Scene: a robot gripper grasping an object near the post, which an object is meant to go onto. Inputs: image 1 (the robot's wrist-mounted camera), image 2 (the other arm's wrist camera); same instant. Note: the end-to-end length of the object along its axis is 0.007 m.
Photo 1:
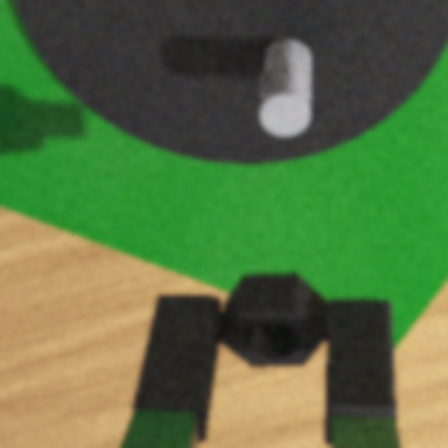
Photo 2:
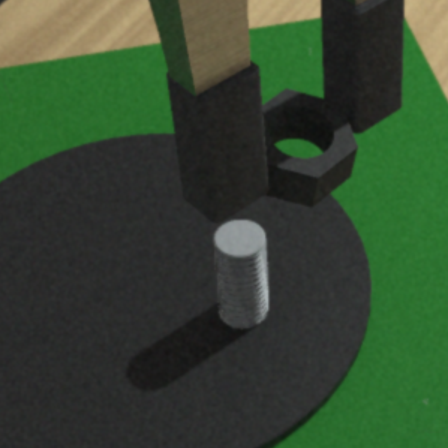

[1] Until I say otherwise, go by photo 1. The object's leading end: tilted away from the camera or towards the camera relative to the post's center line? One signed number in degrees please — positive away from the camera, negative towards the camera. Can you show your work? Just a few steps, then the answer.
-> Leading end at (275, 300)
10 mm back along its center line: (271, 360)
If it were straight, that would be at (271, 351)
The difference has a component of 10.0 px away from the camera
At about 5.36 px/mm, that's 10.0 / 5.36 = 1.9 mm
Its tail end leans asin(1.9 / 10) = 11° that way, so its leading end points towards the camera
=> -11
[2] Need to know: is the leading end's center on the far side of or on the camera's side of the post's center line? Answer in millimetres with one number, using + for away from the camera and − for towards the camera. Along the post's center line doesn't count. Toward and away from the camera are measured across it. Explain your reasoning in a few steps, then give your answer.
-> Photo 1: leading end at (275, 300), post at (284, 116)
Photo 2: leading end at (296, 164), post at (239, 237)
Let g be the gap along the axis, d the offset away from photo 1's camera, and s the offset to the right in photo 1
s ≈ 0.3 mm
In photo 1 it looks 25.8 mm out along the axis: 0.54 g + 0.84 d = 25.8
In photo 2 it looks 9.1 mm out along the axis: 0.67 g - 0.62 d + 0.41 s = 9.1
Solving: g = 26.2 mm, d = 13.9 mm
=> +13.9
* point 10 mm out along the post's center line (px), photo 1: (281, 153)
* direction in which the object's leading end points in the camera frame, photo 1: [0.02, -0.71, 0.71]
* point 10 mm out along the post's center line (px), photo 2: (236, 191)
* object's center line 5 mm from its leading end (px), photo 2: (300, 140)
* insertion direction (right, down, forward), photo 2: [-0.07, 0.72, 0.69]
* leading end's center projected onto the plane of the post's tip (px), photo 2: (297, 291)
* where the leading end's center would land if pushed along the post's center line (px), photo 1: (281, 188)
